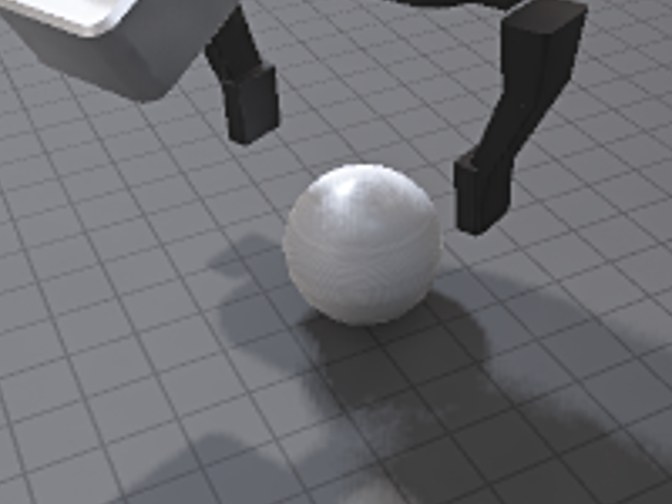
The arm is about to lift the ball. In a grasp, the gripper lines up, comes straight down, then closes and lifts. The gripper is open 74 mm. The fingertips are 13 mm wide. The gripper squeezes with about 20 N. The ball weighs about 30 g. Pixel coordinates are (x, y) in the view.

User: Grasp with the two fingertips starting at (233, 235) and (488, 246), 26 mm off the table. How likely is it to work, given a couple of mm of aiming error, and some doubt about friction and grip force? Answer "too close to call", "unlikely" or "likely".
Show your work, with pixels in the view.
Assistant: Way in: clear.
The fingers overlap it by 20 mm from their tips.
Width at the pads: 44 mm
Once gripped, the pads press on it about 10° from head-on.
Weight: about 30 g
Center of mass: (363, 244), 3 mm horizontally from the middle of where it's gripped
The pads can hold that.
Answer: likely
